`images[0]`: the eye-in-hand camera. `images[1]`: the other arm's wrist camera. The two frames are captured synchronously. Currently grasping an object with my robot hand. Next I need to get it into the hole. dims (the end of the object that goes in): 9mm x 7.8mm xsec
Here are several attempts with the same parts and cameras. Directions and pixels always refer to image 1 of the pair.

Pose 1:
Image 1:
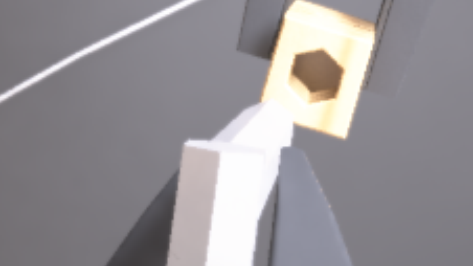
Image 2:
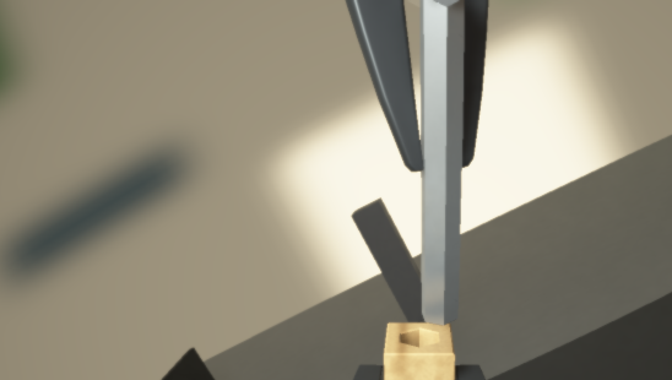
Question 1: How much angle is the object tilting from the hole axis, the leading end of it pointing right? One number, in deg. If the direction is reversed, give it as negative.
-3
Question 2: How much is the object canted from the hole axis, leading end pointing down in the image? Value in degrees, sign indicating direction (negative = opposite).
+7
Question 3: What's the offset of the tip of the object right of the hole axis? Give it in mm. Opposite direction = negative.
-7.3
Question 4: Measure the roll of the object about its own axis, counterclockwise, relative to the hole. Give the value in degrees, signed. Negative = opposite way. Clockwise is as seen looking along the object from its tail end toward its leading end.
+10
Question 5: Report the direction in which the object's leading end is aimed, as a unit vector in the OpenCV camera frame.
[0.00, 0.14, 0.99]

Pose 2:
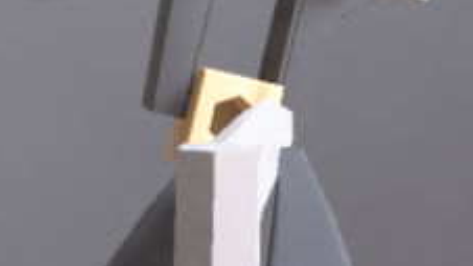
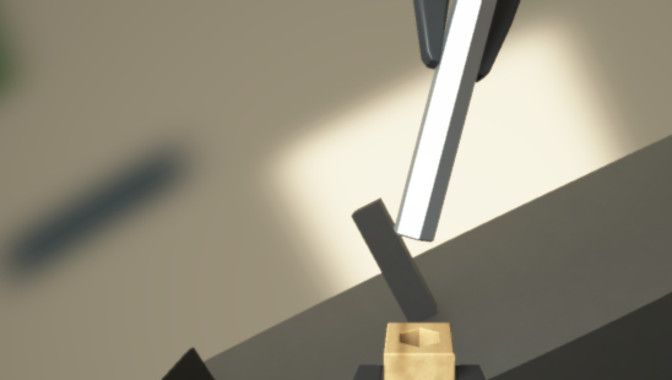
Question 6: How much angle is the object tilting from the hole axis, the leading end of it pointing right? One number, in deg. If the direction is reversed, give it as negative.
+16
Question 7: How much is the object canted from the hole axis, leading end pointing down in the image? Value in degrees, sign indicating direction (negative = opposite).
-5
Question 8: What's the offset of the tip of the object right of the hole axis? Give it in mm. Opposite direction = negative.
+1.2
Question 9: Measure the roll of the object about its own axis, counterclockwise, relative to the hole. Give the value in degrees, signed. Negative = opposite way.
+12
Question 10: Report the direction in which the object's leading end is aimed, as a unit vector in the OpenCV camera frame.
[0.00, 0.14, 0.99]

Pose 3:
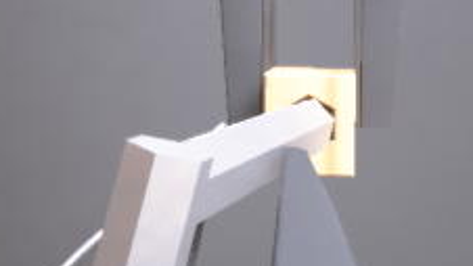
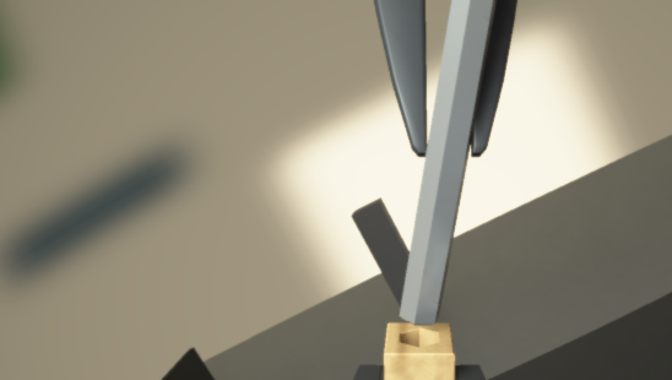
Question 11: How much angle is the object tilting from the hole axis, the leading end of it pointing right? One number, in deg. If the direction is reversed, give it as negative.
+9
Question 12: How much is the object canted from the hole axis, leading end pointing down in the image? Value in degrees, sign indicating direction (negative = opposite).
0
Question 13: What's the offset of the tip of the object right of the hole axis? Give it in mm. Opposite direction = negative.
+0.1
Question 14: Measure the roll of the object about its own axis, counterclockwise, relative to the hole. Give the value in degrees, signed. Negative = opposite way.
-14
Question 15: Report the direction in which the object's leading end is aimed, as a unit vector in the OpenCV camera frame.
[0.17, 0.14, 0.98]
